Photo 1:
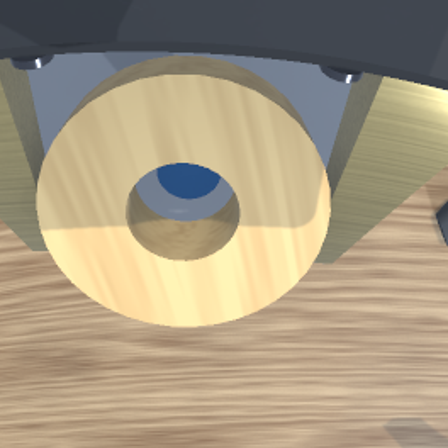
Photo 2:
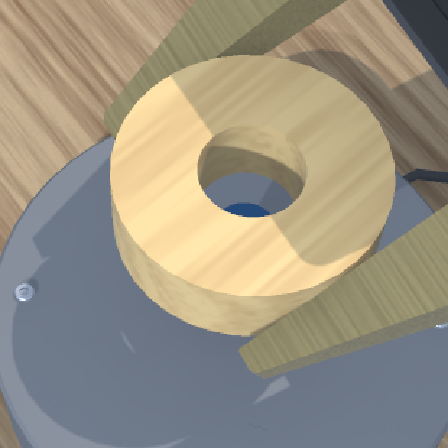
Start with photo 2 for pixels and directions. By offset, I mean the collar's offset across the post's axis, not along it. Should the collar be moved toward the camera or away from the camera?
toward the camera
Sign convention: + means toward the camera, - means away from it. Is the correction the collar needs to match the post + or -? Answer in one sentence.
The correction is +.
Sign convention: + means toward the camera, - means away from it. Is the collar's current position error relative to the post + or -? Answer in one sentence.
The error is -.
